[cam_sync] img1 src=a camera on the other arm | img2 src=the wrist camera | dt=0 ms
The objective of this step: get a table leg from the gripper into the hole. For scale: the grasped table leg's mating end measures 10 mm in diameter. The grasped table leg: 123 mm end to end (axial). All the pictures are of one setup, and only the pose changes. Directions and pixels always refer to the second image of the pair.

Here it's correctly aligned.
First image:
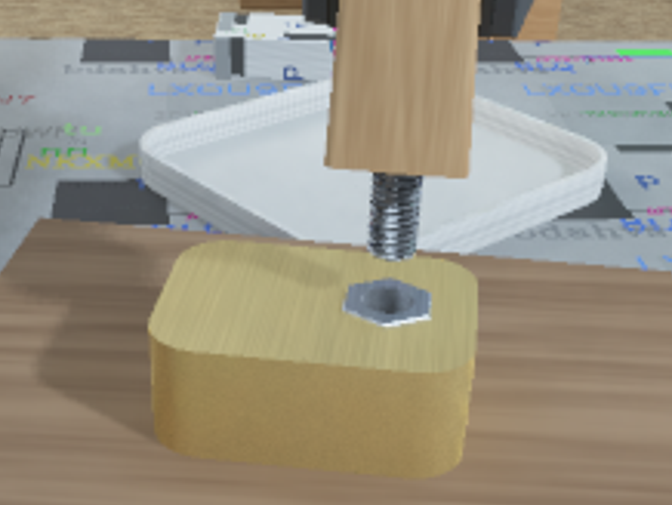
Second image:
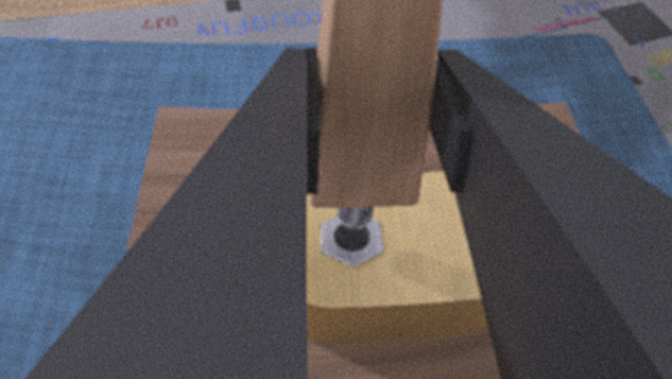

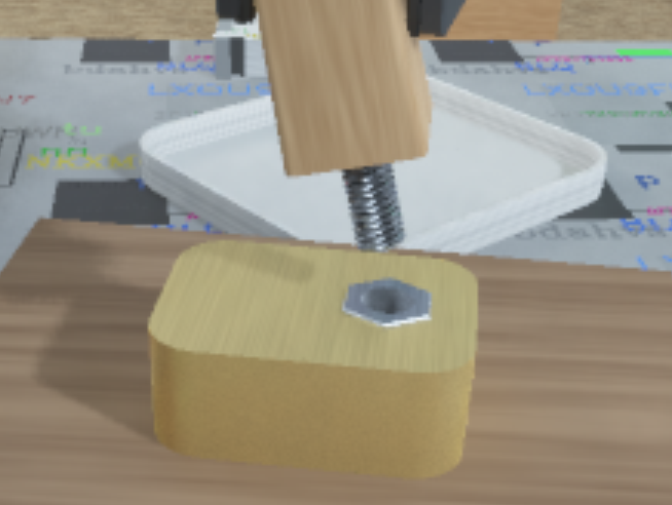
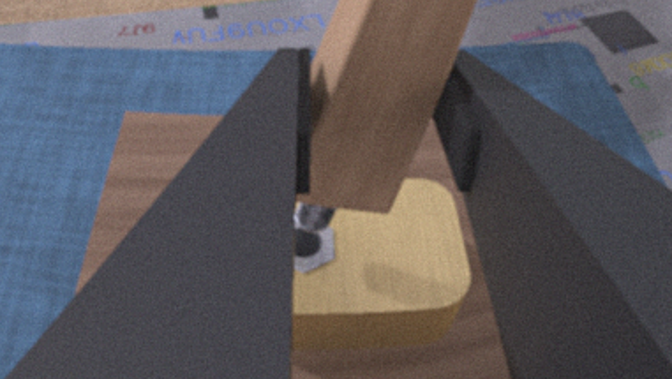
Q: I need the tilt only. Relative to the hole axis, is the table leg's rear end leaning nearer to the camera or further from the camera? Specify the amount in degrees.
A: 3° further
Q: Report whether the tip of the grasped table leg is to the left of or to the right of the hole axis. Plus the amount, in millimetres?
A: 2 mm right
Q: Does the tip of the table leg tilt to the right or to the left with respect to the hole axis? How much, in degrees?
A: 14° left
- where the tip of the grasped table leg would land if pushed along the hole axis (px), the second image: (311, 244)
